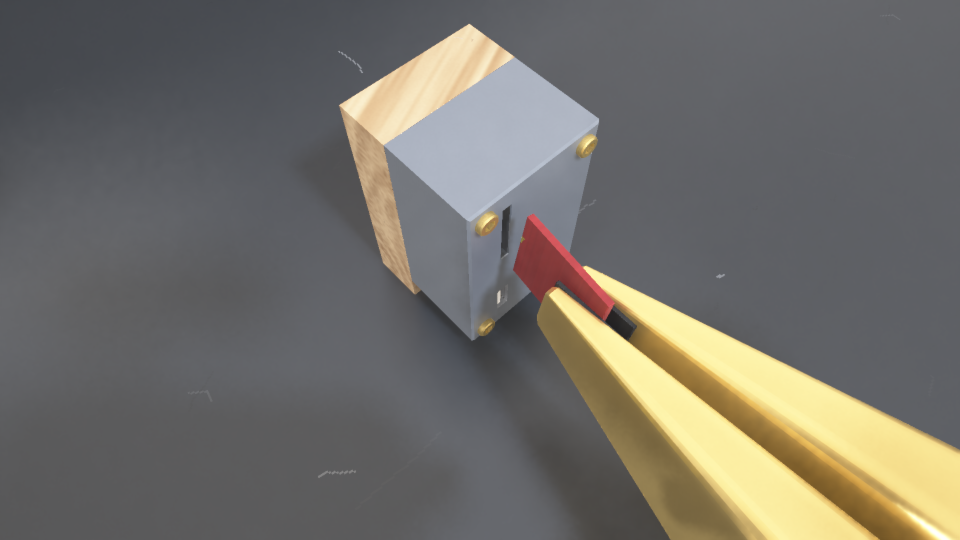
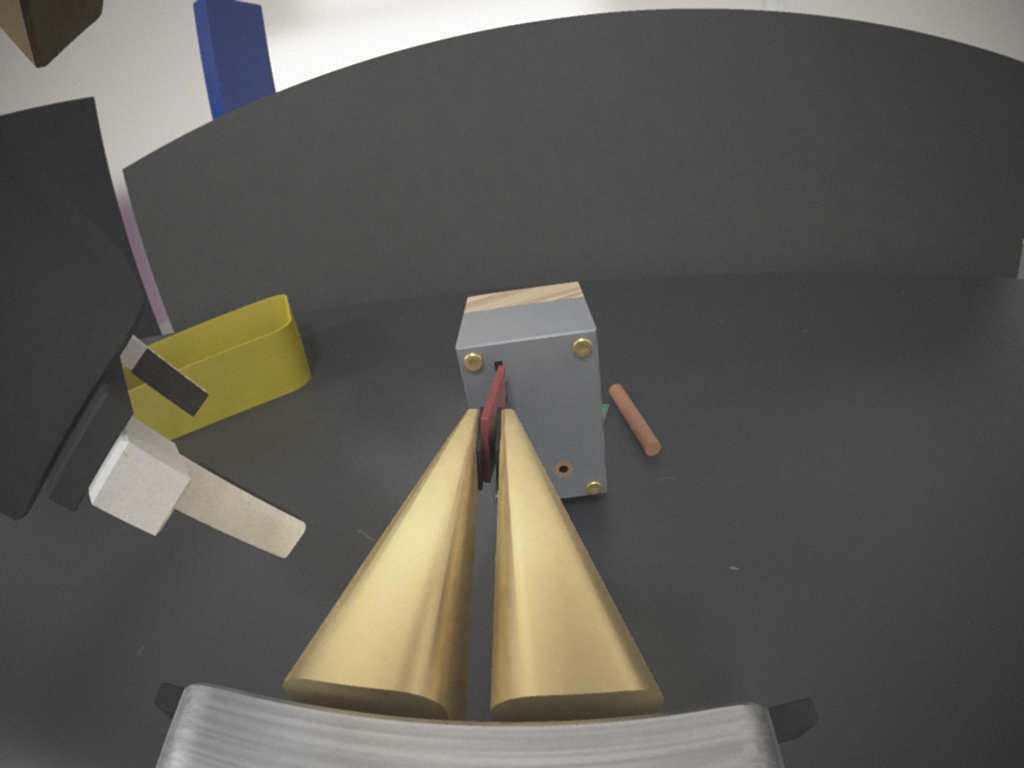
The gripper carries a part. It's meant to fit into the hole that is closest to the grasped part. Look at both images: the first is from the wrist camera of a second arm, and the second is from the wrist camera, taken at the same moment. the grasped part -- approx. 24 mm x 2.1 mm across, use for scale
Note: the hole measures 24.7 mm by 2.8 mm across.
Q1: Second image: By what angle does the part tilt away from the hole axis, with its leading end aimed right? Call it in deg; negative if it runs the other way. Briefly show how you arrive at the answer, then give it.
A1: Leading end at [502, 395]
30 mm back along its center line: [486, 448]
If it were straight, that would be at [500, 448]
The difference has a component of 13.6 px left
At about 3.4 px/mm, that's 13.6 / 3.4 = 4.0 mm
Its back end leans asin(4.0 / 30) = 8° that way, so its leading end points right
So: 8
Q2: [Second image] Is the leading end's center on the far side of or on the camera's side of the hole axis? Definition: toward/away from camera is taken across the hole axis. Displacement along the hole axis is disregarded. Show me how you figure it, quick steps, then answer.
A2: The second image: leading end at [502, 395], hole at [503, 392]
The first image: leading end at [522, 242], hole at [505, 233]
Let g be the gap along the axis, d the offset away from the second image's camera, and s the offset to the right in the second image
s ≈ -0.3 mm
In the second image it looks 1.2 mm out along the axis: 0.51 g + 0.86 d = 1.2
In the first image it looks 5.0 mm out along the axis: 0.93 g + 0.3 d + 0.22 s = 5.0
Solving: g = 6.2 mm, d = -2.3 mm
So: camera's side
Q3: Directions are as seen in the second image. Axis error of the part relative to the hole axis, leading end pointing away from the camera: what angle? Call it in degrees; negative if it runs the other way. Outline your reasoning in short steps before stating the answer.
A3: If it were straight, the part would be seen about 31° from end-on
It's seen about 33° from end-on
Its back end leans 33 - 31 = 2° away from the camera, so its leading end points towards the camera
So: -2
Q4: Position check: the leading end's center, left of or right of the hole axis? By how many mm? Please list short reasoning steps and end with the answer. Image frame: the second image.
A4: Leading end at [502, 395], hole at [503, 392]
Gap along the axis ≈ 6.2 mm
Pushed straight in, it lands at [502, 386]
Its miss has a component of 0.8 px left
Scale that way ≈ 2.8 px/mm
Offset = 0.8 / 2.8 = 0.3 mm
So: 0.3 mm left
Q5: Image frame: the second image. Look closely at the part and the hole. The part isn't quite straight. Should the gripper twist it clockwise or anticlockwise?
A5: anticlockwise
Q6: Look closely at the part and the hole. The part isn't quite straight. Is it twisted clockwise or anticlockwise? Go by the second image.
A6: clockwise
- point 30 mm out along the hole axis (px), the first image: [585, 303]
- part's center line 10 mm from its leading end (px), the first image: [544, 268]
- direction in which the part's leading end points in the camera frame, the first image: [-0.57, -0.71, 0.41]
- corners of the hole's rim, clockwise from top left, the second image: [493, 362], [501, 361], [512, 420], [505, 421]
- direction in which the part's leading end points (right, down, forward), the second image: [0.14, -0.50, 0.86]
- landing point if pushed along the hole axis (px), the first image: [506, 228]
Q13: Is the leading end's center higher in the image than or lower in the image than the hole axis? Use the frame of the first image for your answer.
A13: higher
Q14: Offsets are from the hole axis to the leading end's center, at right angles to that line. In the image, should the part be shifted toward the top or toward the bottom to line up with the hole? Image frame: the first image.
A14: Toward the bottom
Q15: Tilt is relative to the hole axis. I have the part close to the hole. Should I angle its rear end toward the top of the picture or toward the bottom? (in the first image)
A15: Top
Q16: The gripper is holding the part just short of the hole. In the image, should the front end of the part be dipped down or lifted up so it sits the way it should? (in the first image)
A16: down
